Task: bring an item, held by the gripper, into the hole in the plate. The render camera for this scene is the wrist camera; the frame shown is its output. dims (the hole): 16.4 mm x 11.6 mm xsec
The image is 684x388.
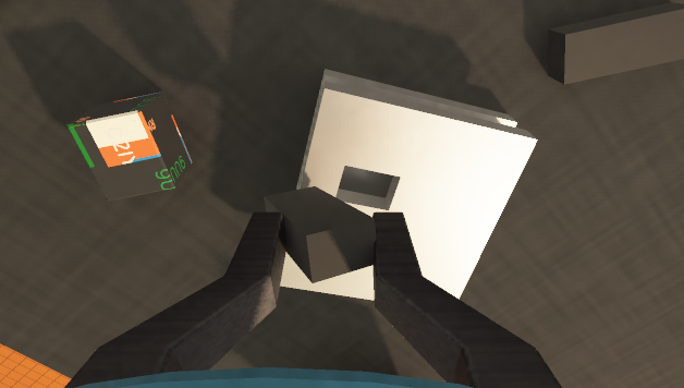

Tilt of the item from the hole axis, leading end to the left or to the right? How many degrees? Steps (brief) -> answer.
Leading end at [292, 208]
30 mm back along its center line: [332, 240]
If it were straight, that would be at [281, 287]
The difference has a component of 52.1 px to the right
At about 4.83 px/mm, that's 52.1 / 4.83 = 10.8 mm
Its rear end leans asin(10.8 / 30) = 21° that way, so its leading end points to the left
Final answer: 21 degrees left
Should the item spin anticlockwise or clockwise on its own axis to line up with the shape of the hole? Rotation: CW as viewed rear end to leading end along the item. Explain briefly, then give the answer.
Across its leading end, its midline runs from [266, 213] to [317, 202]
Matched to the hole, that would run from [266, 206] to [316, 209]
So it's rolled about 17° anticlockwise
Final answer: Clockwise
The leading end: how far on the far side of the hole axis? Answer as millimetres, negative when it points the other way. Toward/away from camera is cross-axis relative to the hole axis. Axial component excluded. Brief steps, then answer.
Leading end at [292, 208], hole at [367, 188]
Gap along the axis ≈ 5.1 mm
Pushed straight in, it lands at [293, 198]
Its miss has a component of 7.7 px further from the camera
Scale that way ≈ 3.01 px/mm
Offset = 7.7 / 3.01 = 2.6 mm
Final answer: 2.6
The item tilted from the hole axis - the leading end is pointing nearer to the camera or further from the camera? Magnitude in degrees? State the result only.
18 degrees further
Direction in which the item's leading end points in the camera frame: [-0.42, -0.11, 0.90]
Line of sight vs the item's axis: 21 degrees
